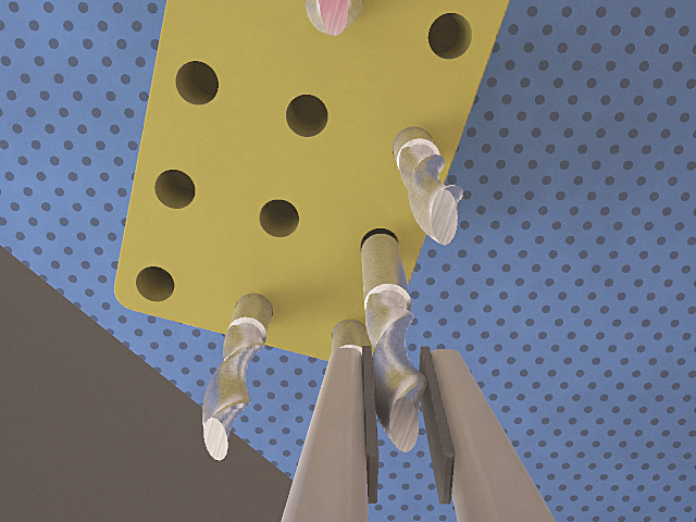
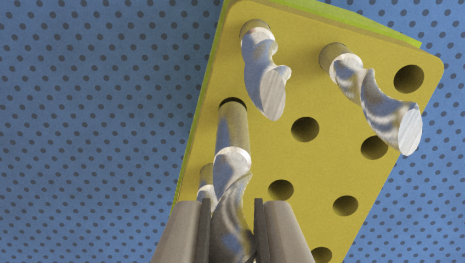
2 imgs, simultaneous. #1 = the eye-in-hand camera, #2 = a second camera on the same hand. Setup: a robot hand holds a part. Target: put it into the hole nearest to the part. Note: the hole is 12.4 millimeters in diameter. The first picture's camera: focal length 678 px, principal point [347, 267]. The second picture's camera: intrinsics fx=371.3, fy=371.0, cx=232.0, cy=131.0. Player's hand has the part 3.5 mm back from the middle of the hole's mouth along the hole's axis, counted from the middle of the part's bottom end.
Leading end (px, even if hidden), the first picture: [380, 250]
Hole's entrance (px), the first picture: [379, 246]
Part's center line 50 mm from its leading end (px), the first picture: [390, 321]
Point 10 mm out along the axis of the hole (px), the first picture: [381, 257]
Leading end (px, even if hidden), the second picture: [232, 113]
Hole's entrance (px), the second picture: [232, 110]
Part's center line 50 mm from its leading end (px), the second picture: [232, 178]
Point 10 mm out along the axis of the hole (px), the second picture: [232, 120]
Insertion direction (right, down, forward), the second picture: [0.00, -0.42, 0.91]
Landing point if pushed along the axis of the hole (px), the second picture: [232, 110]
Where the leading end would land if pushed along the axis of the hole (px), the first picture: [379, 246]
